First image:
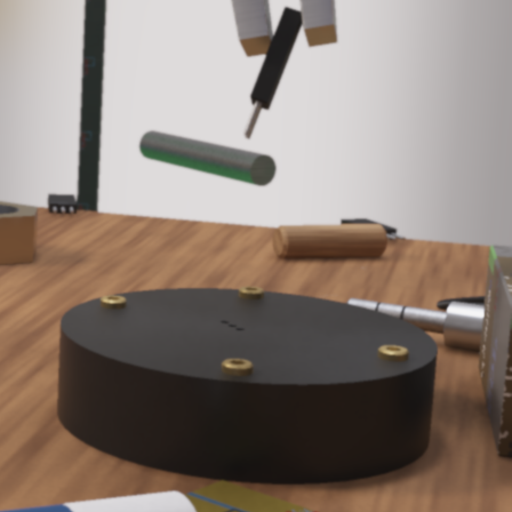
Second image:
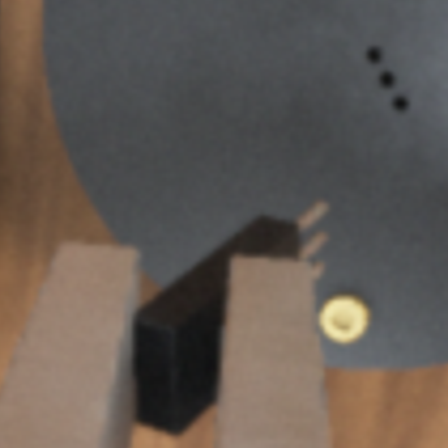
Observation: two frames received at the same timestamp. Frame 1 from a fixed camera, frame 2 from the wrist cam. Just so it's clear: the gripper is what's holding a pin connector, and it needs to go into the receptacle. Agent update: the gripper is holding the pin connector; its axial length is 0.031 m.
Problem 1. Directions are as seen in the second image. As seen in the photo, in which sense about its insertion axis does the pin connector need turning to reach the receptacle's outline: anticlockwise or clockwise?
anticlockwise
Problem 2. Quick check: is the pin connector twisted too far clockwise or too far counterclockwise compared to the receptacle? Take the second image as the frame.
clockwise
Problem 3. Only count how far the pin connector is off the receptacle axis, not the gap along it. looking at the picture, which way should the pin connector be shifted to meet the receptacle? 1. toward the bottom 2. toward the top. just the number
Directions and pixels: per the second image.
2
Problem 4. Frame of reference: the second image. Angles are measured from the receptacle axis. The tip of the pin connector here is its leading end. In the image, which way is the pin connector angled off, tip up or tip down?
Tip up
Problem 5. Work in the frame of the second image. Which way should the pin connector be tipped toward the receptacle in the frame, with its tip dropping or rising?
dropping
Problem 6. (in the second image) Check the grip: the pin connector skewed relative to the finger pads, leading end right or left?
Right
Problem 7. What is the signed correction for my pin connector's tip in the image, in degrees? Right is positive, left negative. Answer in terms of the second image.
-18°
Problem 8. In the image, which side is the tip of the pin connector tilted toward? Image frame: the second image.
Right
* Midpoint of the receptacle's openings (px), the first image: [232, 325]
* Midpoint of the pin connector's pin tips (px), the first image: [246, 136]
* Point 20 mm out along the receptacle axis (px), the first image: [237, 243]
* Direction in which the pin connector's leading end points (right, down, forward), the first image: [-0.36, 0.93, 0.02]
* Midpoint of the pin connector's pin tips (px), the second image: [320, 237]
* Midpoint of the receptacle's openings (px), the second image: [387, 79]
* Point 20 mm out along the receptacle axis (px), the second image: [364, 98]
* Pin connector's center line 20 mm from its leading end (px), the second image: [219, 322]
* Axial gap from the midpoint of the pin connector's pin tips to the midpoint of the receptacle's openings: 43.8 mm
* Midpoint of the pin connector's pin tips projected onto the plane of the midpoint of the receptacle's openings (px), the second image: [378, 168]
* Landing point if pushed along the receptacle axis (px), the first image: [235, 314]
